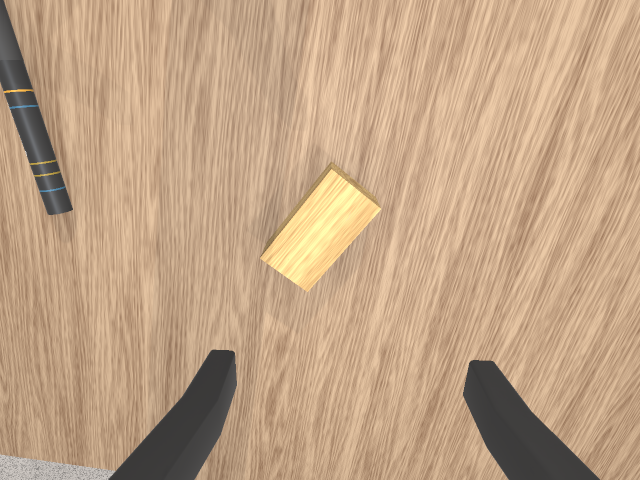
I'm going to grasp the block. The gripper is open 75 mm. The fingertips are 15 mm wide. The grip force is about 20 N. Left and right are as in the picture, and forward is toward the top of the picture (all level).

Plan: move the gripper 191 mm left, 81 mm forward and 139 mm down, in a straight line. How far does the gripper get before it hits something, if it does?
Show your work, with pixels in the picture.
Path of the gripper's tip: (350, 374) to (27, 104)
Height above the table: 169 mm to 30 mm
Nothing is in the way.
Answer: All the way

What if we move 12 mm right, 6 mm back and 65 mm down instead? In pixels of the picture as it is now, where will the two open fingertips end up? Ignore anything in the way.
(291, 291) and (443, 296)

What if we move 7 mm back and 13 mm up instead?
(227, 417) and (477, 428)

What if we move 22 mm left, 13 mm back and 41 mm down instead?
(210, 330) and (380, 337)

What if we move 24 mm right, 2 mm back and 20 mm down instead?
(312, 340) and (512, 348)

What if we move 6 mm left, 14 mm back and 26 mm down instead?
(240, 355) and (425, 362)

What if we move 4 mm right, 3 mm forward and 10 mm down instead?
(254, 342) and (469, 351)

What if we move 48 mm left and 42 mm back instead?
(116, 459) and (319, 468)
